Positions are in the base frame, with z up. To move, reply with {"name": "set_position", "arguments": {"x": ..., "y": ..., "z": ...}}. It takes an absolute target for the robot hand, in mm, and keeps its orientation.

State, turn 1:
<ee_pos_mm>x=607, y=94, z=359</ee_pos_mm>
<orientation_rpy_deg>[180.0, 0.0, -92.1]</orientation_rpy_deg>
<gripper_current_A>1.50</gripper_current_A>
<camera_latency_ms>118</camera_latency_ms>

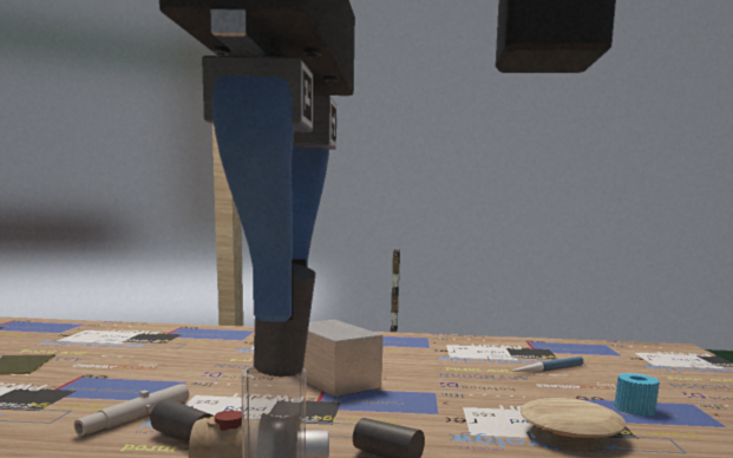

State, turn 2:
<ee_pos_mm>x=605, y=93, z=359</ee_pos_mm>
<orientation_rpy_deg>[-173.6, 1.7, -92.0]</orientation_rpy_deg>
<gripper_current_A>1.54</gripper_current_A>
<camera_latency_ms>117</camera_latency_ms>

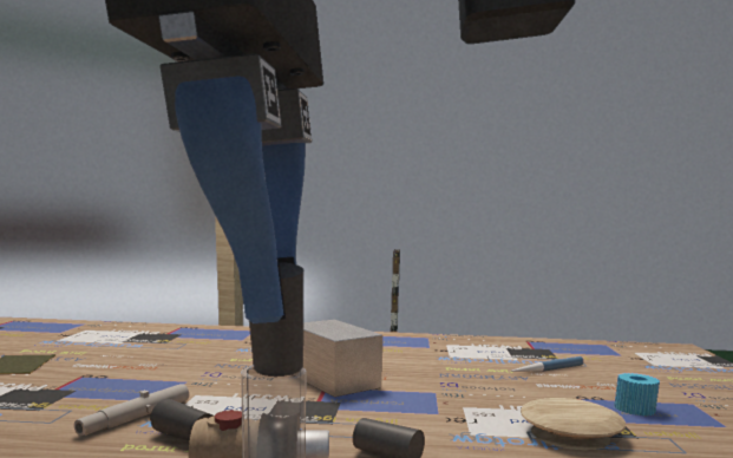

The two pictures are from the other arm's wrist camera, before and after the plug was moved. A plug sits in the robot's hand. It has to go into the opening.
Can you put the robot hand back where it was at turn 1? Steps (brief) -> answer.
Now at x=605, y=93, z=359
Move by x=2, y=1, z=0
x: 605 + 2 = 607
y: 93 + 1 = 94
z: 359 + 0 = 359
So: {"name": "set_position", "arguments": {"x": 607, "y": 94, "z": 359}}
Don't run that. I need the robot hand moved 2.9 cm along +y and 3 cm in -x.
{"name": "set_position", "arguments": {"x": 575, "y": 122, "z": 359}}
